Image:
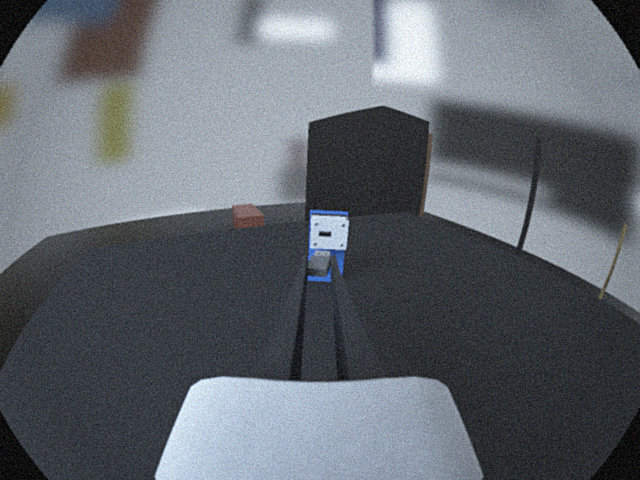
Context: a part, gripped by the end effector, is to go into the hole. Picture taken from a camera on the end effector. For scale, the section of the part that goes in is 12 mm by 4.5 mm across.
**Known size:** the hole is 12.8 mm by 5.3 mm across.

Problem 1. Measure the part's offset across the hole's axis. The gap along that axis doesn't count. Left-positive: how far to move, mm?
-3 mm
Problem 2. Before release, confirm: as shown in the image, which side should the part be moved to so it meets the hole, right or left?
Right
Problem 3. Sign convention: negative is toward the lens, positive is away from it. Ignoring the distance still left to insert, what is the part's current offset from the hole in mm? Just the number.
-6
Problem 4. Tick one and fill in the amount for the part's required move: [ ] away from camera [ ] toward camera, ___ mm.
Away from camera, 6 mm
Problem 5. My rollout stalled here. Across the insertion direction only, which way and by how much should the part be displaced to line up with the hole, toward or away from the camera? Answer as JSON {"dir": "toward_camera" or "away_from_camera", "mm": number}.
{"dir": "away_from_camera", "mm": 6}
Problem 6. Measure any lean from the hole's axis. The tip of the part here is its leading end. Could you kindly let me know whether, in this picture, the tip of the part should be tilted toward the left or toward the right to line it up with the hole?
The tip should be tilted toward the left.
